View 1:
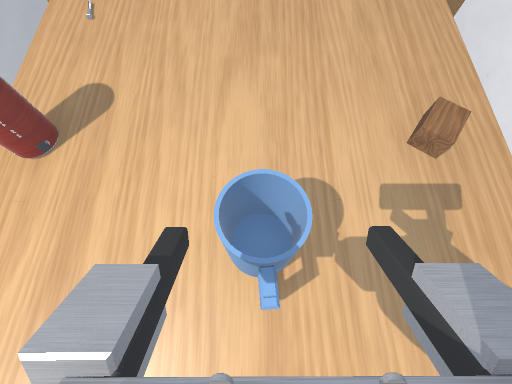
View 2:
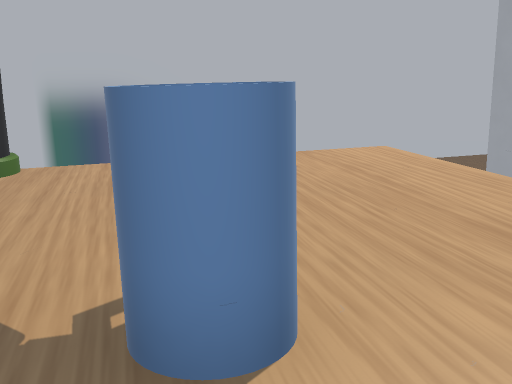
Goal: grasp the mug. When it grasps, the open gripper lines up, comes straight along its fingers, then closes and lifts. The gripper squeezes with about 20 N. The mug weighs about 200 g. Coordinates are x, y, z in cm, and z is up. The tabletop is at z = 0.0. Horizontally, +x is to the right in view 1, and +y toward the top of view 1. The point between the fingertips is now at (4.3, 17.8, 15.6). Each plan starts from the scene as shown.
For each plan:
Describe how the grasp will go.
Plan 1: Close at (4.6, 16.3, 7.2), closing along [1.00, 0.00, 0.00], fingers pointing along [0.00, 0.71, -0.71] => It's held firmly, and lifts cleanly.
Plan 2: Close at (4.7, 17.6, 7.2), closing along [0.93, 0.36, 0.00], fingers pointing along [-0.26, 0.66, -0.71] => It's held firmly, and lifts cleanly.
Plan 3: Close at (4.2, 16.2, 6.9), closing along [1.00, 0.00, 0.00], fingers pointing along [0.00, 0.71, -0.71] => It's held firmly, and lifts cleanly.
